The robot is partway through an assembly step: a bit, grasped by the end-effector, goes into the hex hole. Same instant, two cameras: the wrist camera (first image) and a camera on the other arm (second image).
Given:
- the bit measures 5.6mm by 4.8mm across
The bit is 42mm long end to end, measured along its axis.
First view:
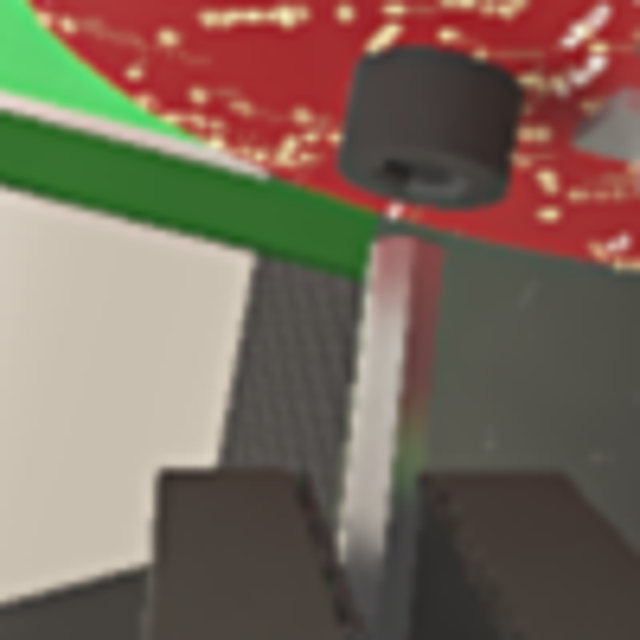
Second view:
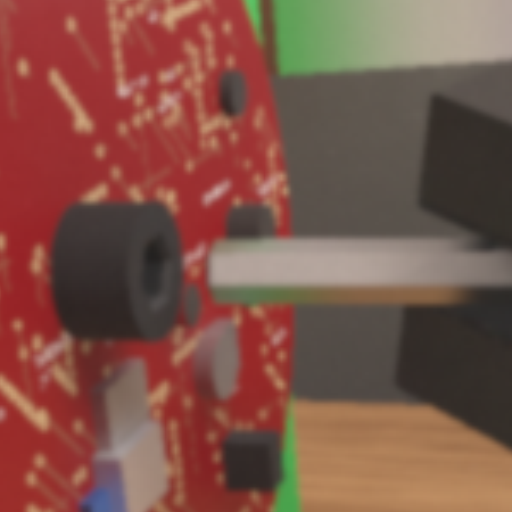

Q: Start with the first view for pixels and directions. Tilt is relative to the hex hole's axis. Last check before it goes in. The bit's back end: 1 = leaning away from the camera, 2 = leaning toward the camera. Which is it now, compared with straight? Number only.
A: 2

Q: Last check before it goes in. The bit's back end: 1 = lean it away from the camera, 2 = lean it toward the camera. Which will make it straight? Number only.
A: 1

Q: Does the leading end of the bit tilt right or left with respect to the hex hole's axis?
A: left

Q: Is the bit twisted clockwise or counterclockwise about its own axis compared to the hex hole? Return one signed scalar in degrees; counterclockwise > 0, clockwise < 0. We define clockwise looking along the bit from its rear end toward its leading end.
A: 9

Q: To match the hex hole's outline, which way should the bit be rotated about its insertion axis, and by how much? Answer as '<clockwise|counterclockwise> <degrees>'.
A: clockwise 9
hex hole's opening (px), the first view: x=421, y=179
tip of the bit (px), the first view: x=407, y=248
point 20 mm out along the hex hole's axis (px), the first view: x=371, y=444
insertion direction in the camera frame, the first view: [0.21, -0.95, 0.25]
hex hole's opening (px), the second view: x=157, y=271
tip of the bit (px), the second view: x=211, y=271
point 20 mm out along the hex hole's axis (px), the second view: x=372, y=272
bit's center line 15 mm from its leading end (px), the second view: x=380, y=271
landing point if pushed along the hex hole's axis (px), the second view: x=156, y=271
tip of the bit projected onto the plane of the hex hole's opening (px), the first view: x=420, y=179
